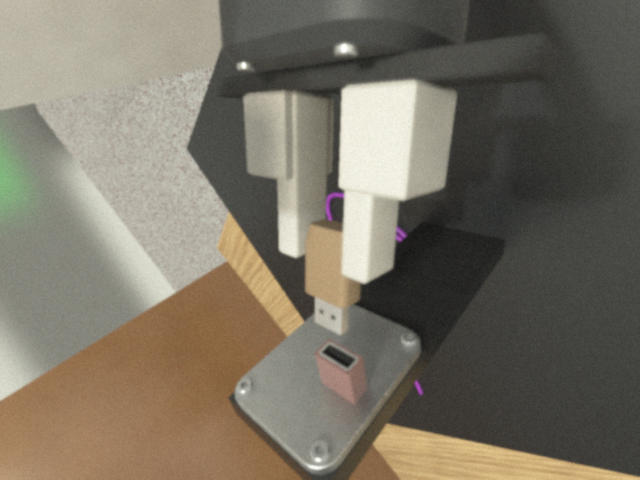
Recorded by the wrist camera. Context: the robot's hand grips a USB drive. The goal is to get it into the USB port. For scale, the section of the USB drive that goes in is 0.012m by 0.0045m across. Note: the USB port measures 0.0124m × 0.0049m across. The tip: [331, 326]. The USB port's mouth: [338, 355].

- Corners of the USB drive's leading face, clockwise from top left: [314, 322], [322, 317], [348, 330], [340, 335]
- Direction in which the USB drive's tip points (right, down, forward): [-0.01, 0.95, 0.32]
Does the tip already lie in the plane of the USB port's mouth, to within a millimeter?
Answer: No
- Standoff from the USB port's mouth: 10 mm
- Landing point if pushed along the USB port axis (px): [335, 345]
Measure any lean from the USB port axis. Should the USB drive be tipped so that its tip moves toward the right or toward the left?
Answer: Its tip should move toward the right.
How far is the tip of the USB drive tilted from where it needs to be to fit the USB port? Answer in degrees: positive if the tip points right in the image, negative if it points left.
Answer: -12°
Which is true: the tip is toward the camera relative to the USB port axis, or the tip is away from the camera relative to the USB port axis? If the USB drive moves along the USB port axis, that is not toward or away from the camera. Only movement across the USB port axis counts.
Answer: Away
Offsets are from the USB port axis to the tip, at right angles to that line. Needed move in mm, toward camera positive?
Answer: 5 mm
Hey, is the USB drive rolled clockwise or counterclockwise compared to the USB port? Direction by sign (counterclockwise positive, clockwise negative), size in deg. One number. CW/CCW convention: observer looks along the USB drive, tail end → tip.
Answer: 0
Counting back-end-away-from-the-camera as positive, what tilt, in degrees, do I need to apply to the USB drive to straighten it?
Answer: -10 degrees
